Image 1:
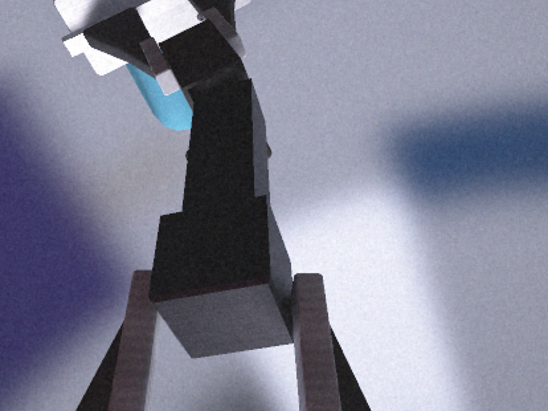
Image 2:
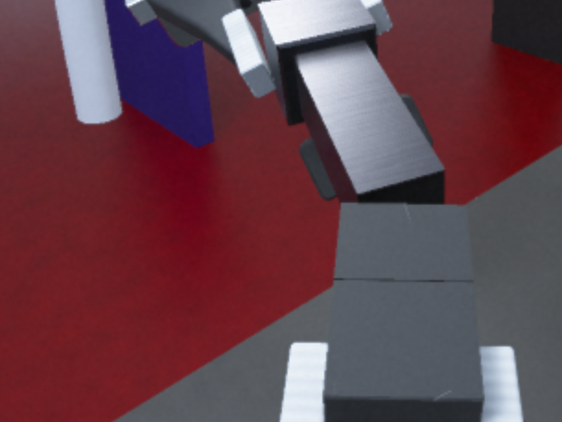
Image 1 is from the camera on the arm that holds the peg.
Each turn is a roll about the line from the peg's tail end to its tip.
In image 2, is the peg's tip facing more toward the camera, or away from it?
toward
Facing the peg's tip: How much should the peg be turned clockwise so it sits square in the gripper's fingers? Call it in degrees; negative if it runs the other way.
-18
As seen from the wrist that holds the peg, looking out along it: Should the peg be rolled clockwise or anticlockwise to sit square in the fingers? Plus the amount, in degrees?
18° clockwise
